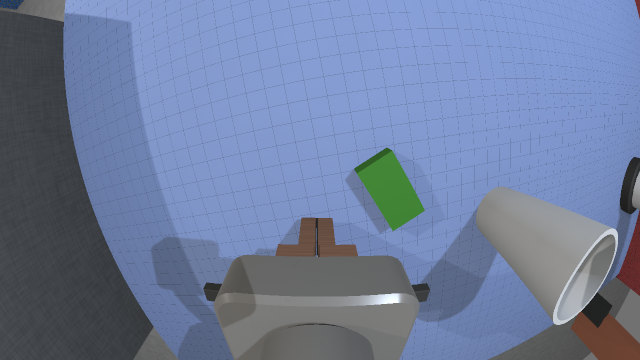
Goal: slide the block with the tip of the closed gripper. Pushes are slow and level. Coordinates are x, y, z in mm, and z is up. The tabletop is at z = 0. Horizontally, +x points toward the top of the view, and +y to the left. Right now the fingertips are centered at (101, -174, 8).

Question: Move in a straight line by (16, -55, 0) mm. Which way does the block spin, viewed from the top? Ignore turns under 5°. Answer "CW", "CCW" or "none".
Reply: CCW

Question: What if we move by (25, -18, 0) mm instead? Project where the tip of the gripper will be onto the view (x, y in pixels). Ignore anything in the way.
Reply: (343, 192)
